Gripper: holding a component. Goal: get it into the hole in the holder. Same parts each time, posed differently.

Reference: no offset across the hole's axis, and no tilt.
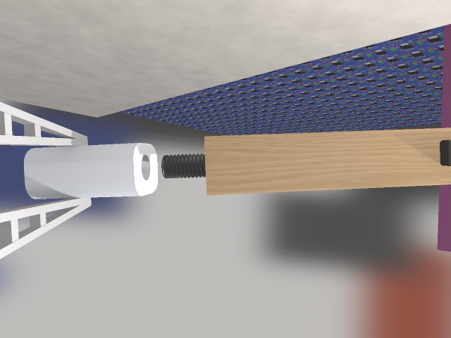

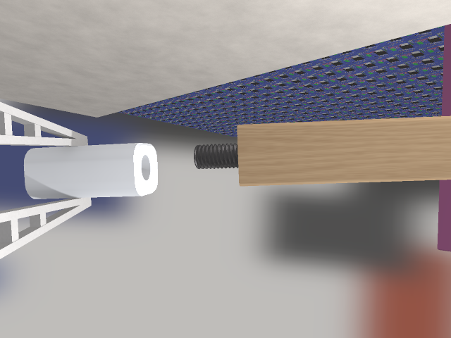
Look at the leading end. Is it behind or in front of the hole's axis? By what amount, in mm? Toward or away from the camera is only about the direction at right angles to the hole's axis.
In front, 1.9 mm
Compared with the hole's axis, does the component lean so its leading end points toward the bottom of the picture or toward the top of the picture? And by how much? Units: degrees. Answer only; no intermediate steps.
Up, 0.4 deg
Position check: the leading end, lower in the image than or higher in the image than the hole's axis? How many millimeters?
Higher, 3.4 mm
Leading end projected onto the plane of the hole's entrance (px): [143, 159]

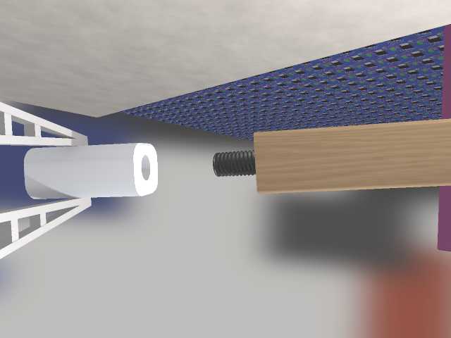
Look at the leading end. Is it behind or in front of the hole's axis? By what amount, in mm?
Behind, 0.3 mm
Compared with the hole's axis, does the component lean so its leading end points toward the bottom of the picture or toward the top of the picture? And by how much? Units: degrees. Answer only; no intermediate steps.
Down, 1.0 deg
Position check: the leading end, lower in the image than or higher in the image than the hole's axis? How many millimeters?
0.0 mm
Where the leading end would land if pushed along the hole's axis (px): [146, 167]

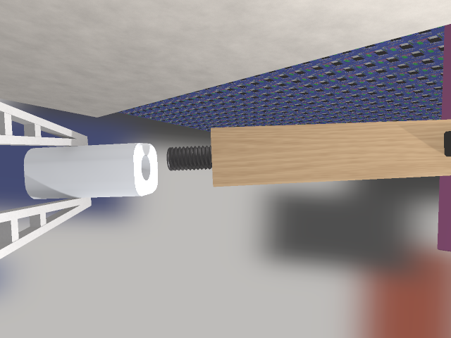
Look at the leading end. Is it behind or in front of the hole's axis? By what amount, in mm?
In front, 0.2 mm
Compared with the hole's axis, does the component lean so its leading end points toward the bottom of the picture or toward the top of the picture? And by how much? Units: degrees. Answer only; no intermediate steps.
0.0 deg
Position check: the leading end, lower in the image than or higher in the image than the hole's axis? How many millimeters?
Higher, 3.1 mm
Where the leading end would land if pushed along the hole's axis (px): [145, 160]

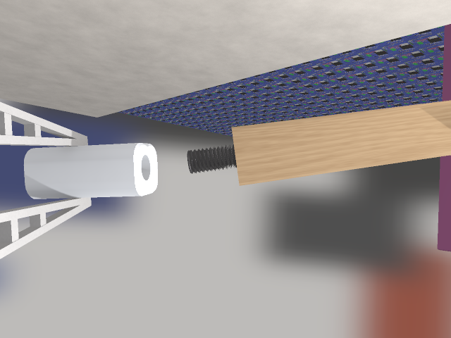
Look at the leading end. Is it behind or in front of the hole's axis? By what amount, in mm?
In front, 0.1 mm
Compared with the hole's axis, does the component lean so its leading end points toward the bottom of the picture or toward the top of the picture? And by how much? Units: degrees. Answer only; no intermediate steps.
Down, 5.3 deg
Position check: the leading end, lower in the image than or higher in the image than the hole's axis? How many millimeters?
Higher, 1.6 mm
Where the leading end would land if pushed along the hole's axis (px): [145, 163]

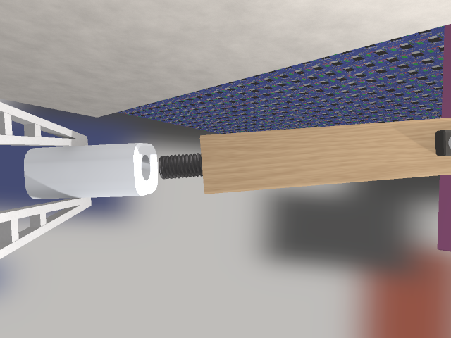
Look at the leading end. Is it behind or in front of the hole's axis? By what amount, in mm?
Behind, 0.1 mm
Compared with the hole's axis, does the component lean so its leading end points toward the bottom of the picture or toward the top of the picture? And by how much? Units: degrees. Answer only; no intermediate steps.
Down, 2.0 deg
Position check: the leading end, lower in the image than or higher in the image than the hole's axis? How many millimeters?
Lower, 0.3 mm
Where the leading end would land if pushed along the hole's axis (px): [146, 168]

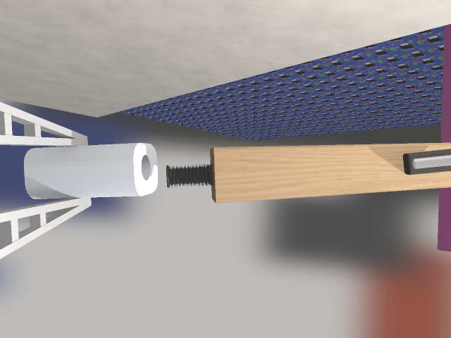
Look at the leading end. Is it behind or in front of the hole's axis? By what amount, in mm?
Behind, 2.8 mm
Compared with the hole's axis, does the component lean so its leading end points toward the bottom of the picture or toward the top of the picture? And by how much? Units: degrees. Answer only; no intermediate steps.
Down, 0.3 deg
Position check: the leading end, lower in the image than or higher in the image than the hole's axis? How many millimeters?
Lower, 4.1 mm
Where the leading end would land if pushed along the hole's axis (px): [148, 177]

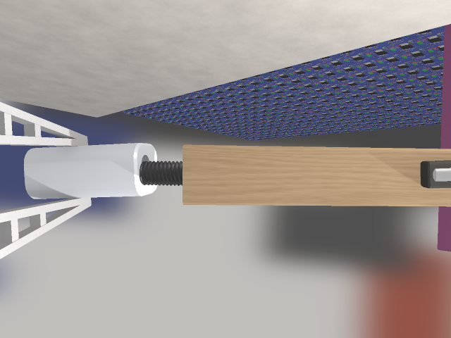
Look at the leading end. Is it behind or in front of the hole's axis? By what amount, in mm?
In front, 4.0 mm
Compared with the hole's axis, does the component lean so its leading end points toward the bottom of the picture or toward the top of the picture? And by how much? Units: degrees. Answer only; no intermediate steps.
Up, 2.7 deg
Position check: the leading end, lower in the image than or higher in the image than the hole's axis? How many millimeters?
Lower, 2.2 mm
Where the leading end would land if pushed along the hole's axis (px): [142, 173]
